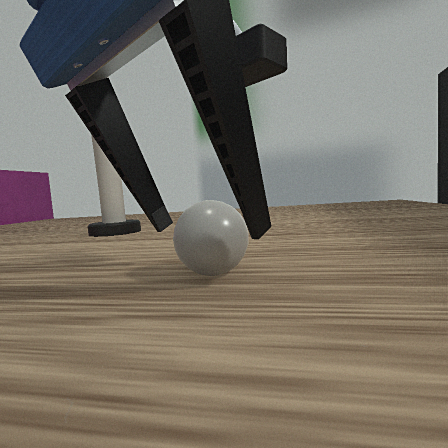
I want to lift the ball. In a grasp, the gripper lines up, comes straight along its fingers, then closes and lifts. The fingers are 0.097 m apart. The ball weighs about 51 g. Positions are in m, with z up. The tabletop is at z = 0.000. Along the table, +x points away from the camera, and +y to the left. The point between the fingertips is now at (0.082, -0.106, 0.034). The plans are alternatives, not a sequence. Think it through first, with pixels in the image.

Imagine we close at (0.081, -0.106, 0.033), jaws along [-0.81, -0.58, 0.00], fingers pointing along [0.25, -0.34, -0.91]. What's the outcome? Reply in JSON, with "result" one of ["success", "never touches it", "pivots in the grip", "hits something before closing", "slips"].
Open fingertips: (175, 226) and (249, 234)
Their height above the table: 0.033 m
Way in: clear.
The fingers overlap it by 0.020 m from their tips.
Width at the pads: 0.052 m
Once gripped, the pads press on it about 10° from head-on.
Weight: about 51 g
Center of mass: (211, 237)
The pads can hold that.
Answer: {"result": "success"}

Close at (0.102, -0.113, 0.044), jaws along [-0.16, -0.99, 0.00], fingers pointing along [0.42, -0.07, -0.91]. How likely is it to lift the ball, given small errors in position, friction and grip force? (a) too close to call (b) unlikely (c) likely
Open fingertips: (157, 216) and (278, 209)
Their height above the table: 0.044 m
Way in: clear.
The fingers overlap it by 0.014 m from their tips.
They meet a corner or a slope.
That's too steep for friction to hold.
Answer: b

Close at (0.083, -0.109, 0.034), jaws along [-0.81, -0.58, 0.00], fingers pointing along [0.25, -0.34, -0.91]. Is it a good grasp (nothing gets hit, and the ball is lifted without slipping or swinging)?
Open fingertips: (179, 224) and (254, 232)
Their height above the table: 0.034 m
Way in: clear.
The fingers overlap it by 0.021 m from their tips.
Width at the pads: 0.052 m
Once gripped, the pads press on it about 10° from head-on.
Weight: about 51 g
Center of mass: (211, 237)
The pads can hold that.
Answer: Yes.

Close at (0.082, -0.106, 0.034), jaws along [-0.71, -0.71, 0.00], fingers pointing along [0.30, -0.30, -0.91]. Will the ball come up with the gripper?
Open fingertips: (167, 227) and (258, 232)
Their height above the table: 0.034 m
Way in: clear.
The fingers overlap it by 0.020 m from their tips.
Width at the pads: 0.051 m
Once gripped, the pads press on it about 10° from head-on.
Weight: about 51 g
Center of mass: (211, 237)
The pads can hold that.
Answer: Yes

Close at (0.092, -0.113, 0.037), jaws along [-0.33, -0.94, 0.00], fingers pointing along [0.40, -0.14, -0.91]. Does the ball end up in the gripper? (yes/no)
Open fingertips: (160, 224) and (280, 220)
Their height above the table: 0.037 m
Way in: clear.
The fingers overlap it by 0.022 m from their tips.
Width at the pads: 0.051 m
Once gripped, the pads press on it about 15° from head-on.
Weight: about 51 g
Center of mass: (211, 237)
The pads can hold that.
Answer: yes

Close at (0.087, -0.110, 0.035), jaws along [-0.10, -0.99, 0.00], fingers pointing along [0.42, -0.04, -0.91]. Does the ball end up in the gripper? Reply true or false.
Open fingertips: (148, 229) and (277, 222)
Their height above the table: 0.035 m
Way in: clear.
The fingers overlap it by 0.022 m from their tips.
Width at the pads: 0.052 m
Once gripped, the pads press on it about 10° from head-on.
Weight: about 51 g
Center of mass: (211, 237)
The pads can hold that.
Answer: true
